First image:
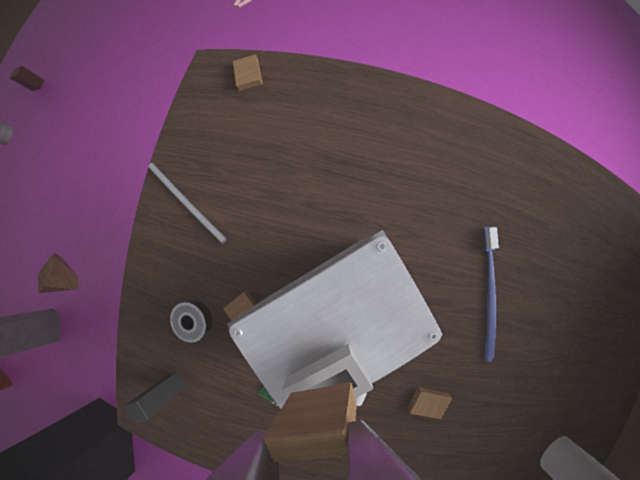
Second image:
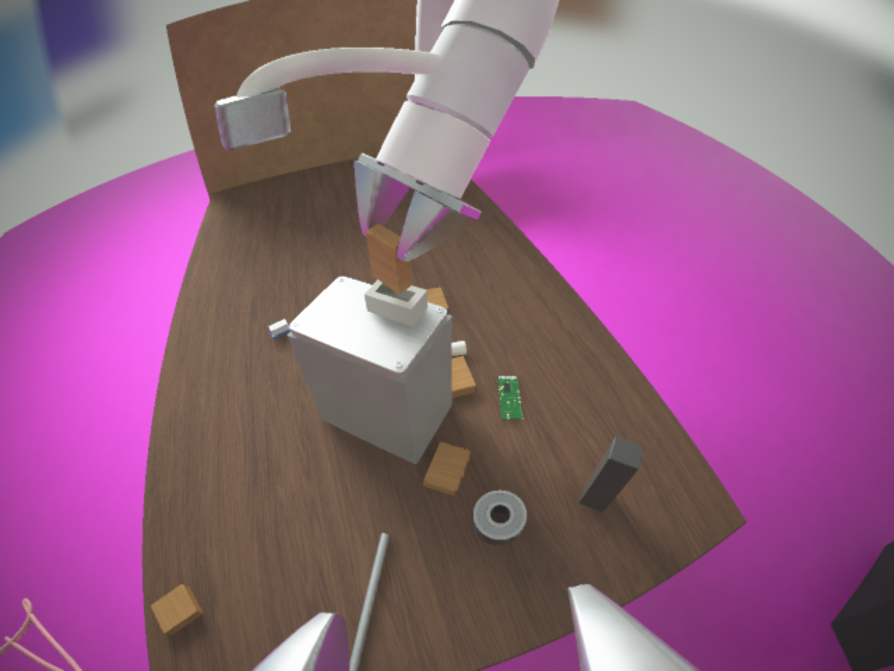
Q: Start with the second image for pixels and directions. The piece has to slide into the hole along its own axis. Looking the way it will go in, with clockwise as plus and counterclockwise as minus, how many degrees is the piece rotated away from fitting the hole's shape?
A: +16°

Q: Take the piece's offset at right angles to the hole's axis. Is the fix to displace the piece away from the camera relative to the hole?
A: Yes

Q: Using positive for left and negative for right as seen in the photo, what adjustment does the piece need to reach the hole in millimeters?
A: -1.7 mm

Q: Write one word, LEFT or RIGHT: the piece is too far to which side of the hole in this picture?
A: LEFT

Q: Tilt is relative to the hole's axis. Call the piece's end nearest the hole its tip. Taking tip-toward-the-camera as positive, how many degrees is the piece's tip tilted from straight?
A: -7 degrees

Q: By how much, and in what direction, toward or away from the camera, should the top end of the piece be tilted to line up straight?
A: 7° away from the camera
